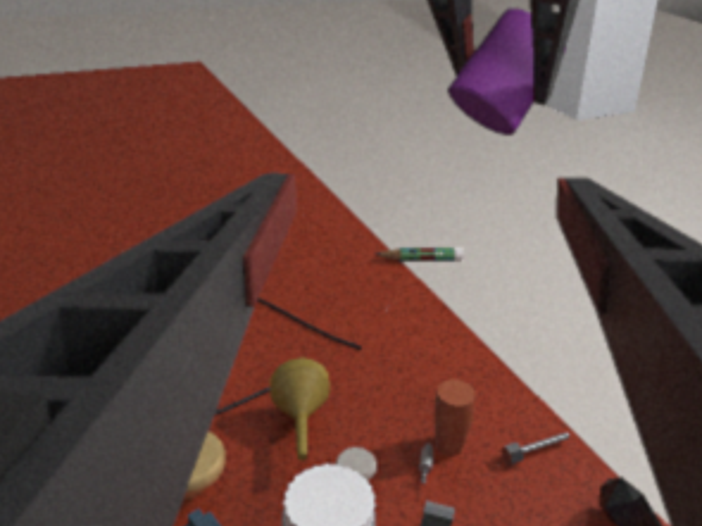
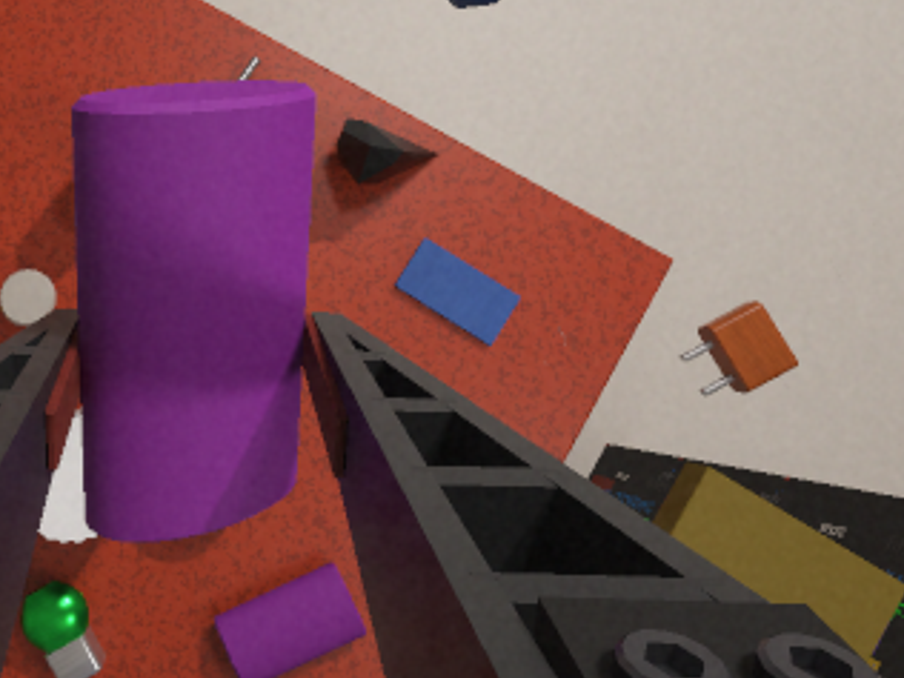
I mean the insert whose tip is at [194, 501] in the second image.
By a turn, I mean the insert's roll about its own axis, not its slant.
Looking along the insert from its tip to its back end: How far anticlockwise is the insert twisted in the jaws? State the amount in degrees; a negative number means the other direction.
-30
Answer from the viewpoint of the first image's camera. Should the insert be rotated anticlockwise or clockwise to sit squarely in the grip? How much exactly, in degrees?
30° anticlockwise
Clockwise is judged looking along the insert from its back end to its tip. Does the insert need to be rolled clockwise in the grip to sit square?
Yes
